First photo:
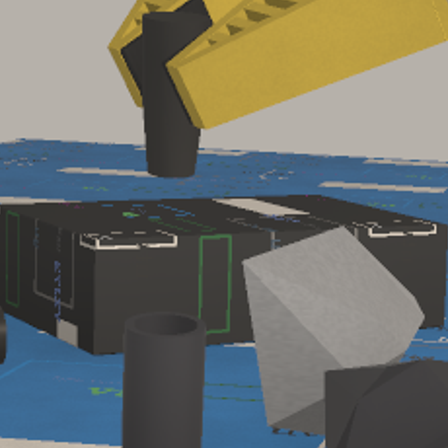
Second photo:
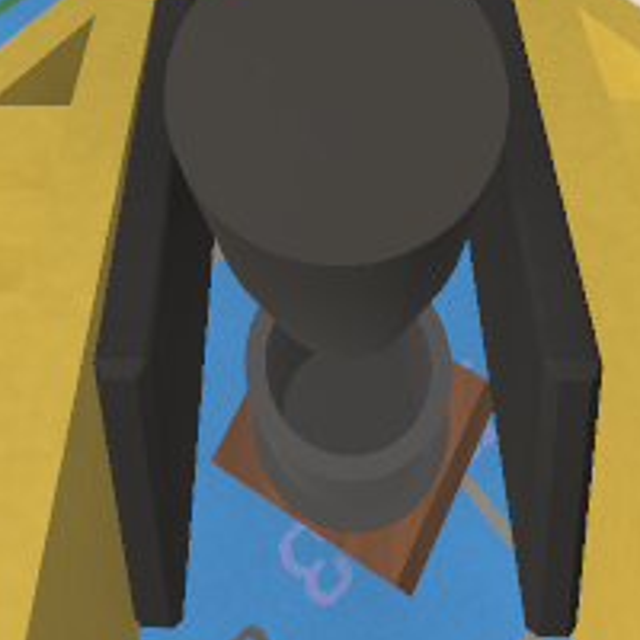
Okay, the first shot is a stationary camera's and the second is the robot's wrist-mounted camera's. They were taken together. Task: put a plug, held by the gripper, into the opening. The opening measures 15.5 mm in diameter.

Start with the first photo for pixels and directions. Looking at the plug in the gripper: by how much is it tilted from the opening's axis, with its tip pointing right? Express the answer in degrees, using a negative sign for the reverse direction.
0
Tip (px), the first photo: (171, 172)
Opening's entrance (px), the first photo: (165, 324)
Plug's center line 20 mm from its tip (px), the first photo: (174, 88)
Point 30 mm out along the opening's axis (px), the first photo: (169, 203)
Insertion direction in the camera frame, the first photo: [-0.08, 0.96, 0.27]
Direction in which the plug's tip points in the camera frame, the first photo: [-0.08, 0.96, 0.27]
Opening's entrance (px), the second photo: (347, 362)
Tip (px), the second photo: (343, 272)
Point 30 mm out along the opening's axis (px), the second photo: (345, 294)
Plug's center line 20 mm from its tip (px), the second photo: (339, 190)
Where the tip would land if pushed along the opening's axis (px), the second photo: (346, 363)
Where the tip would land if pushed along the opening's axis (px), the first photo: (166, 324)
